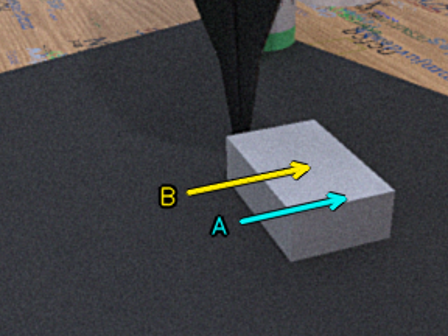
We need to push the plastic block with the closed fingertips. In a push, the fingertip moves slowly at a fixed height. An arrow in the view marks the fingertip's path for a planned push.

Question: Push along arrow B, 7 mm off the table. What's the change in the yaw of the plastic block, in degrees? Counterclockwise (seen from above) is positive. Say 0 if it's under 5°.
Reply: -45
